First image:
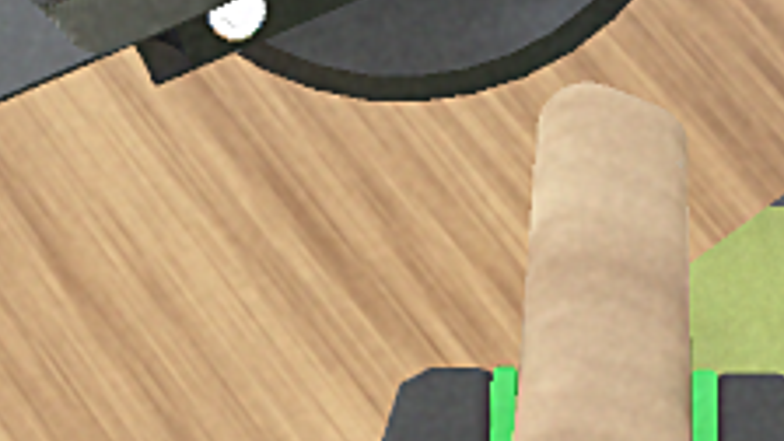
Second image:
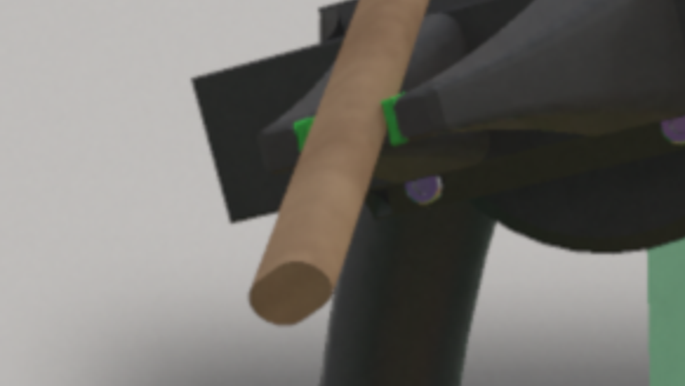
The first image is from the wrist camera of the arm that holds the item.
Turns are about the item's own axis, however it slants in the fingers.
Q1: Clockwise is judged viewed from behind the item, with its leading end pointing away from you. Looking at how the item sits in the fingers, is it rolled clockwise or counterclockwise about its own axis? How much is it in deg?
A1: clockwise, 23°
